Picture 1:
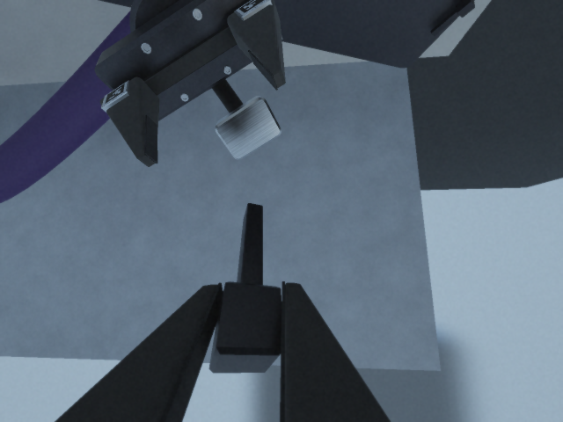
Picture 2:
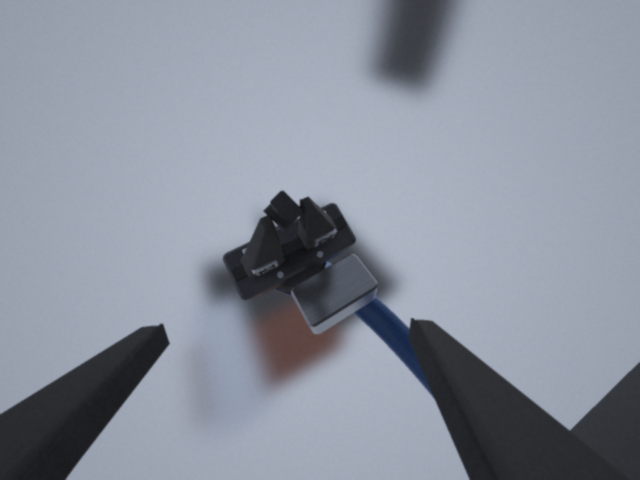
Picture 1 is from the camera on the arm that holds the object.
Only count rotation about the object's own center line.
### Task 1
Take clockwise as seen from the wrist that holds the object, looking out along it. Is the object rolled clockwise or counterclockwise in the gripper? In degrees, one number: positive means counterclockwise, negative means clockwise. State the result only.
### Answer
-20
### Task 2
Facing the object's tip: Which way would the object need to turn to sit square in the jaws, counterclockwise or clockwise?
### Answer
Clockwise
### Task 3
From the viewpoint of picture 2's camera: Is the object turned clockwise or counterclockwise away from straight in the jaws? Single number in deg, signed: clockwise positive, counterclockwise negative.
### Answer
-20
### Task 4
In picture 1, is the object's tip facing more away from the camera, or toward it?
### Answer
Away
